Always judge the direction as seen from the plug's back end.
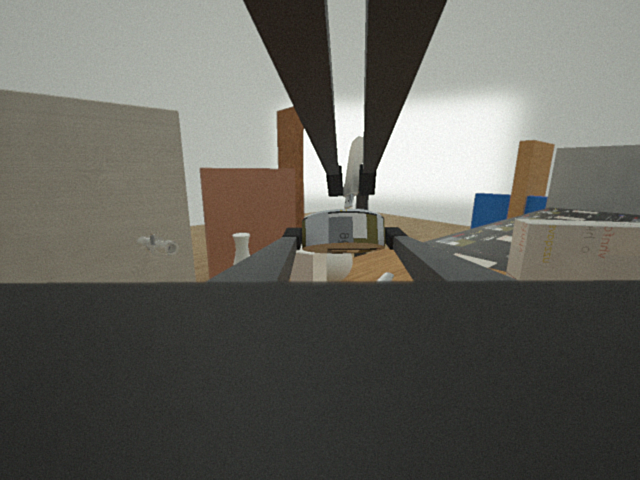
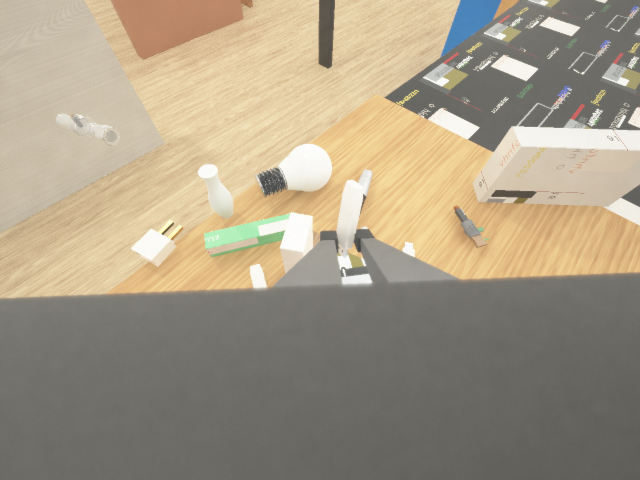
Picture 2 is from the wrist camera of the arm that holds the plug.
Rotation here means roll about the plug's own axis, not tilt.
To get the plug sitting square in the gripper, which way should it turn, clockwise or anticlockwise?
Clockwise
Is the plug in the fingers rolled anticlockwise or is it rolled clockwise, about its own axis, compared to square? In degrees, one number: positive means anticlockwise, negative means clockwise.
28
